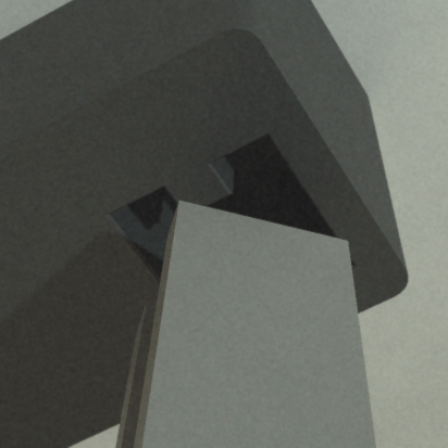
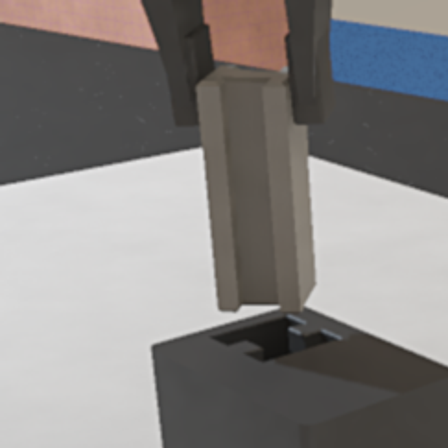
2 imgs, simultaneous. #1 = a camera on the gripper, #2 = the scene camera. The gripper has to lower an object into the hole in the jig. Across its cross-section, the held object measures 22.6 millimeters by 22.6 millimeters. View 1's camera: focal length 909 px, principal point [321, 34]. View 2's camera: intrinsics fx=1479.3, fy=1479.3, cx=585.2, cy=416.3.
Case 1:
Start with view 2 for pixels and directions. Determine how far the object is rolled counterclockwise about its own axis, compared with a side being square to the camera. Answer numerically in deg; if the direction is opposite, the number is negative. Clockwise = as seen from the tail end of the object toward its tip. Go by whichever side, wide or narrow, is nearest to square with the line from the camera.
-14
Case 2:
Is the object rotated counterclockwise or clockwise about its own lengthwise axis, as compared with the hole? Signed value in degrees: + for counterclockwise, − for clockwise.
43
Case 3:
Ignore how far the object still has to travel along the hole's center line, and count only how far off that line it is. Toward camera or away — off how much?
1.1 mm away from the camera.
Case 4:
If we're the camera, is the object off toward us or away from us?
away from us
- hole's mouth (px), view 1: [234, 241]
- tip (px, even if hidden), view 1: [240, 283]
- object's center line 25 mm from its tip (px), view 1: [234, 433]
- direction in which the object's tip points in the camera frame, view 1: [-0.06, -0.41, 0.91]
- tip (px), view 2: [268, 300]
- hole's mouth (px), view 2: [275, 337]
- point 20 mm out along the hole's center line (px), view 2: [270, 269]
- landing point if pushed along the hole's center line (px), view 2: [271, 336]
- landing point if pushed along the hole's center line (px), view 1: [242, 235]
